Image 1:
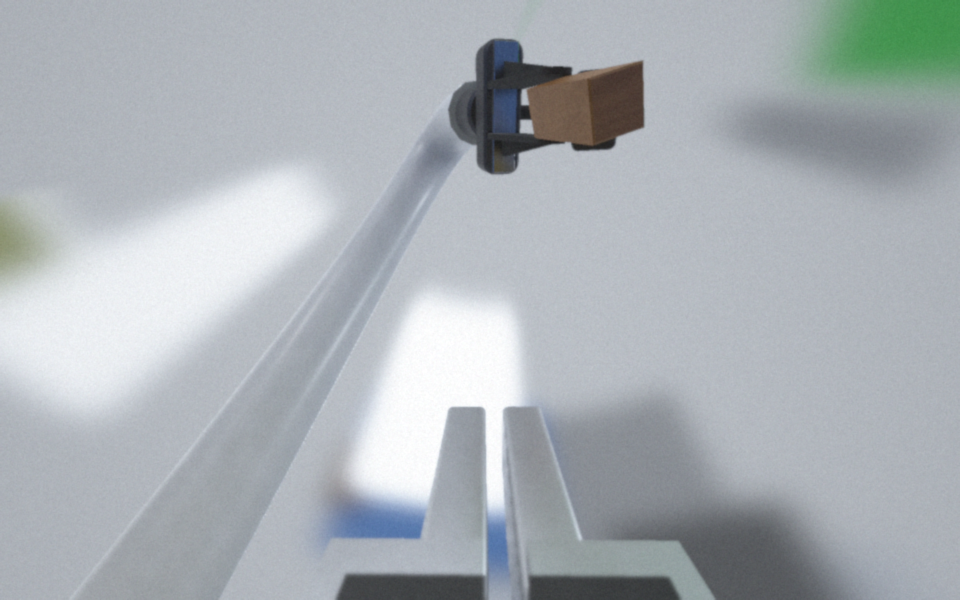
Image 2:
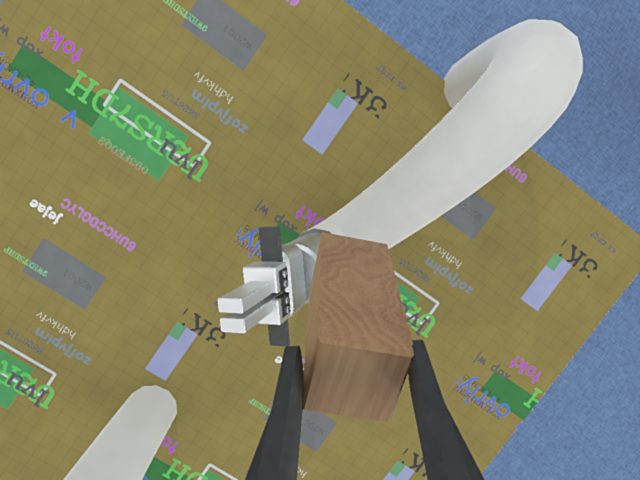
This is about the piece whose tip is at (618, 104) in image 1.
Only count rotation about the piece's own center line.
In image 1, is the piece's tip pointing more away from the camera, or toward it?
Toward
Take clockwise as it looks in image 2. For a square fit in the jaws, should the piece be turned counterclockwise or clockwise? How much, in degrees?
Counterclockwise, 16 degrees
